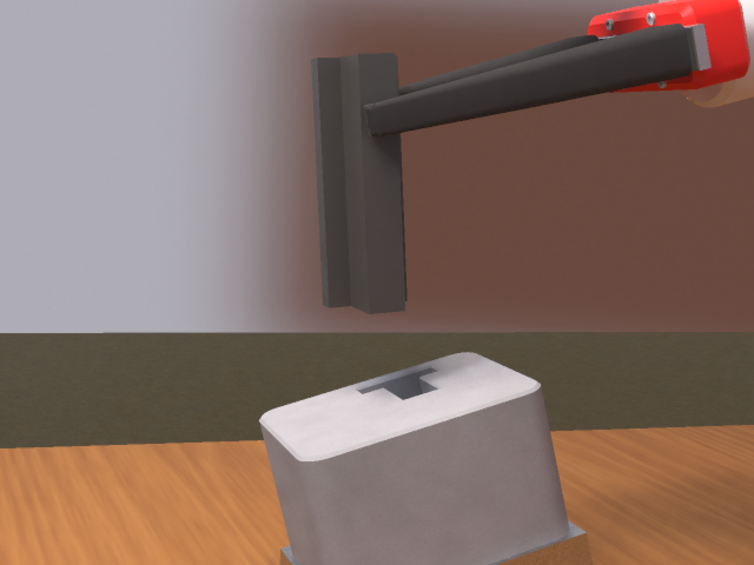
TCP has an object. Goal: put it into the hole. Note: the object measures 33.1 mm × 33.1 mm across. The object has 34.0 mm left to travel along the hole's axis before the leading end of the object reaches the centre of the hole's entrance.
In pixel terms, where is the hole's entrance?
[407, 385]
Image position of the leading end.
[374, 306]
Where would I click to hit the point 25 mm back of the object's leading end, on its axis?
[371, 244]
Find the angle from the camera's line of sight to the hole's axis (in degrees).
74
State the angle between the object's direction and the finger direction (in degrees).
79
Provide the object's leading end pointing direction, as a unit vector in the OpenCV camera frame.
[0.04, 0.99, 0.13]
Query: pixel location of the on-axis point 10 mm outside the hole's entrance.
[402, 361]
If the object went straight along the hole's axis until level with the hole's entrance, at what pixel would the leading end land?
[392, 387]
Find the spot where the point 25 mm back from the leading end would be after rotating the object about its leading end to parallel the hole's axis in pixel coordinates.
[360, 246]
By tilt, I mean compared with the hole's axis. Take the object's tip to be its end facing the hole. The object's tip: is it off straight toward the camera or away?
Toward, by 3°.
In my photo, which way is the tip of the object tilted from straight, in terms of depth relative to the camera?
Toward the camera
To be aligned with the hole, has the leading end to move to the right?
yes
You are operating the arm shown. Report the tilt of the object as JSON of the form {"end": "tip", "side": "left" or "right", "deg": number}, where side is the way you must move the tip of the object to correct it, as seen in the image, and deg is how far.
{"end": "tip", "side": "right", "deg": 10}
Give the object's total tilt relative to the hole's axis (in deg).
11
